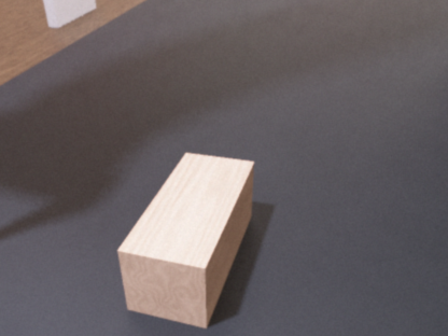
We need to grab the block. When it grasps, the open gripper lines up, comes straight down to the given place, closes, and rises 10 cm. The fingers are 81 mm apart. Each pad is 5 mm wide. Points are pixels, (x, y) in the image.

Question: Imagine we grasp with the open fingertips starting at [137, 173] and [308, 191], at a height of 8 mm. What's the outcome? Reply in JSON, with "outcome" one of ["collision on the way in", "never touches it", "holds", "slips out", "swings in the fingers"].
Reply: {"outcome": "never touches it"}
